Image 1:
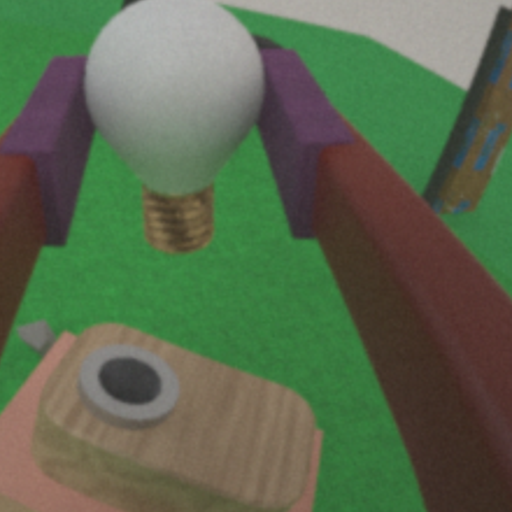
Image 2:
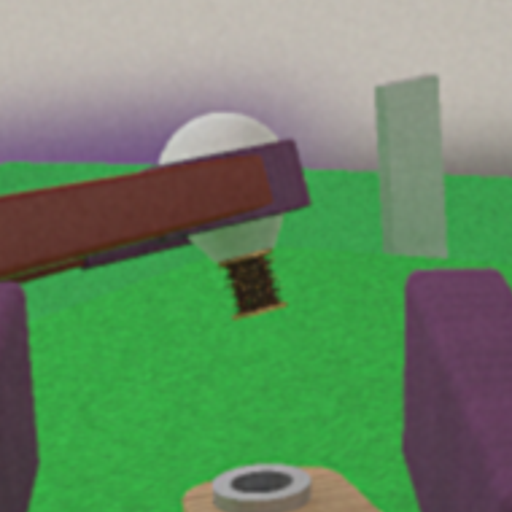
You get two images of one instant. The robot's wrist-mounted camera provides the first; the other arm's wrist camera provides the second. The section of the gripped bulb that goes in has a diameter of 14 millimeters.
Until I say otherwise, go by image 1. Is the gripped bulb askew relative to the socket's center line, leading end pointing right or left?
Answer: Right
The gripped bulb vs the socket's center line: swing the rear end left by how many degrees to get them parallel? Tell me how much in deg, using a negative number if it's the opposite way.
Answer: -16
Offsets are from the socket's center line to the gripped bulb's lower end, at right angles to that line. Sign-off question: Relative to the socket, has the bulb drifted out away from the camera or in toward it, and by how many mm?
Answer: Out away from the camera, 2.9 mm
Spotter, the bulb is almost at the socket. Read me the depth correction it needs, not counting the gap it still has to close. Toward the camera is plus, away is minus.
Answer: +2.9 mm
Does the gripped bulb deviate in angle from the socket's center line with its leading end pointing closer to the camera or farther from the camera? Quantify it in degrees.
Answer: Farther, 5°
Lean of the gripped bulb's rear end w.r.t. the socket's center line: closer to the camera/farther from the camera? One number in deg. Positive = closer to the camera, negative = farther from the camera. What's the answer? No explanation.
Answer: 5
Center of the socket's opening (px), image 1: [130, 380]
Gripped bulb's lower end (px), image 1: [179, 235]
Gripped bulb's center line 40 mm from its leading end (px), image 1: [173, 40]
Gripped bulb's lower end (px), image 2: [260, 313]
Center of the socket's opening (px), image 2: [261, 481]
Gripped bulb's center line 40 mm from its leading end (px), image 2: [215, 147]
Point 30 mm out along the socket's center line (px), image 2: [253, 361]
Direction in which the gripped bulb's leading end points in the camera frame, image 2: [0.26, 0.96, 0.04]
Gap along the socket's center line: 41.0 mm
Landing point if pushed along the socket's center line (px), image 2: [271, 479]
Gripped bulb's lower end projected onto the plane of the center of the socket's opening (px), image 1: [131, 371]
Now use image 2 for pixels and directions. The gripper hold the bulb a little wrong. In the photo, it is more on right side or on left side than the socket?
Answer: Right side
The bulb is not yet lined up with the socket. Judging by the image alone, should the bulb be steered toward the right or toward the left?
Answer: Toward the left
